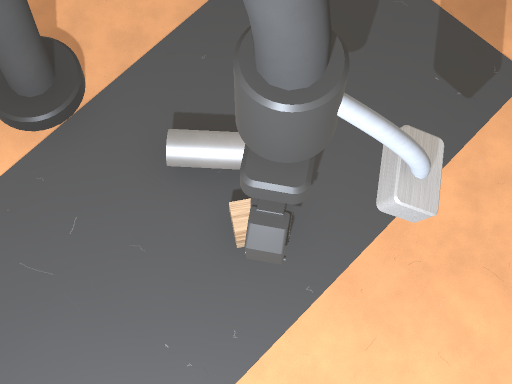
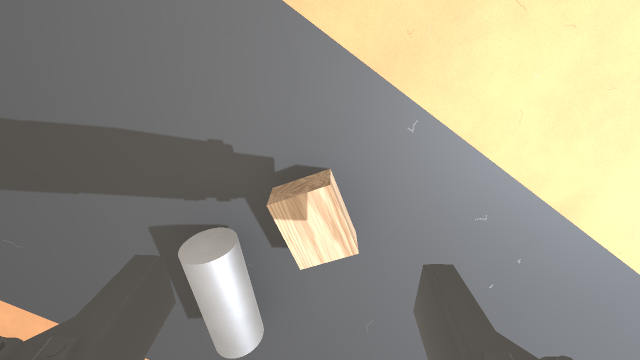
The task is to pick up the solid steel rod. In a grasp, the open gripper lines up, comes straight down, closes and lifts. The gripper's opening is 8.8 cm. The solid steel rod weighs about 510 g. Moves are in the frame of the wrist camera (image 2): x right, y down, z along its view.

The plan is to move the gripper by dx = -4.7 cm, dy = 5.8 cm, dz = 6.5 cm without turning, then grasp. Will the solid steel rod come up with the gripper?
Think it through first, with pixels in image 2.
Open fingertips: [144, 343] and [298, 348]
Their height above the table: 4.1 cm
Way in: clear.
Between the pads: nothing. They close 0.9 cm short of it.
Answer: No

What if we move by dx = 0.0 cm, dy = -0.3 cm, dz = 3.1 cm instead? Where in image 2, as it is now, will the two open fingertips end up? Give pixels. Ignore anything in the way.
[203, 252] and [395, 258]

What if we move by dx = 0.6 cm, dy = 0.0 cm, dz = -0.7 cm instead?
[179, 286] and [442, 295]

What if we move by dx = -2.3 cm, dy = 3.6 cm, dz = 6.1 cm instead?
[183, 307] and [340, 312]
